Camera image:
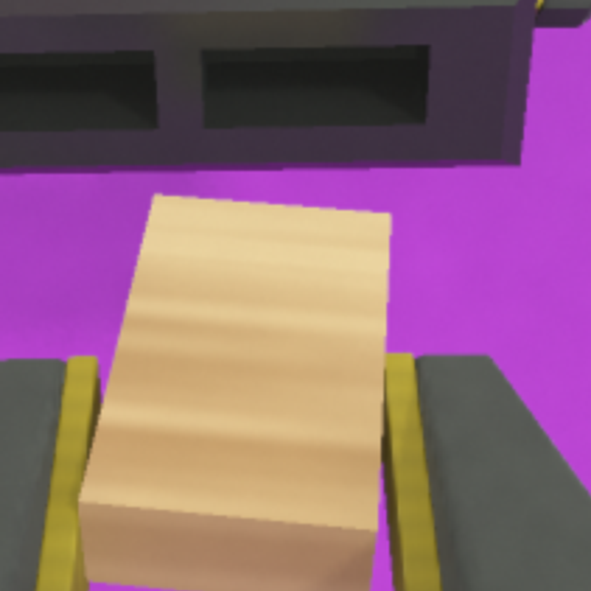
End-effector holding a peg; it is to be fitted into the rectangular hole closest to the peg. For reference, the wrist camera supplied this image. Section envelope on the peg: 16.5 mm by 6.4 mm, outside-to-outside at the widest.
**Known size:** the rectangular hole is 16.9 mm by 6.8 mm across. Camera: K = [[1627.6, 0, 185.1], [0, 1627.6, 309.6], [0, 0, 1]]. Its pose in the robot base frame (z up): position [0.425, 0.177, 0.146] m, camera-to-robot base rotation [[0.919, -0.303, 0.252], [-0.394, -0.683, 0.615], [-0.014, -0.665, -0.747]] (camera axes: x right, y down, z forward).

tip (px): x=269, y=241
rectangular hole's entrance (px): x=314, y=87
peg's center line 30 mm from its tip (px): x=226, y=550
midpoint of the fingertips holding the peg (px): x=240, y=391
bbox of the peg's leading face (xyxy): [154, 194, 390, 287]
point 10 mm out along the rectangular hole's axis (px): x=319, y=160
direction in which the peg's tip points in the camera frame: [0.12, -0.61, 0.78]
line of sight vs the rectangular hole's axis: 30.3 degrees
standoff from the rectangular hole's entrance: 13 mm
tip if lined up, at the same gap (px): x=320, y=182
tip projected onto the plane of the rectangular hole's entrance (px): x=268, y=144
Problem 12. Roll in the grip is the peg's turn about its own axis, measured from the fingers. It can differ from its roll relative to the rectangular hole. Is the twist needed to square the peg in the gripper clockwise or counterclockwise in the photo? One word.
counterclockwise
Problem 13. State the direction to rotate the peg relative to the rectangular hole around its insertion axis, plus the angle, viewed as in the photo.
counterclockwise, 3.1°
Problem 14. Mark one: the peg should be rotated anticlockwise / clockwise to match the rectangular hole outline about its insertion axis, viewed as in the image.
anticlockwise
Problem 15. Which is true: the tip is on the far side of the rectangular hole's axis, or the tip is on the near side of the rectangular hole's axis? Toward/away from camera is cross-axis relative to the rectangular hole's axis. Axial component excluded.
far side
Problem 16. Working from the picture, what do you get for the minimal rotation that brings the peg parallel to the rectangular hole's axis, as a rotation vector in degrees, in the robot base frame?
[0, 1, 5]
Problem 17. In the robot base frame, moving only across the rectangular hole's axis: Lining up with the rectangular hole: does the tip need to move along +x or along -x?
+x
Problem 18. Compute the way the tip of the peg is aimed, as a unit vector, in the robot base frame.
[0.49, 0.85, -0.18]
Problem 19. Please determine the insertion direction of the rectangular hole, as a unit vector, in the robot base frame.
[0.41, 0.89, -0.18]
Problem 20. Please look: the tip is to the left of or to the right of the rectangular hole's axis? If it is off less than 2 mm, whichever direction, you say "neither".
left
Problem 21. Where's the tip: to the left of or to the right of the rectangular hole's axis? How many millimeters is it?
left, 4 mm
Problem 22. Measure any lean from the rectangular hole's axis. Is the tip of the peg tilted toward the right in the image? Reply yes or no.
yes
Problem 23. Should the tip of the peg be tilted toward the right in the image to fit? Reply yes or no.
no
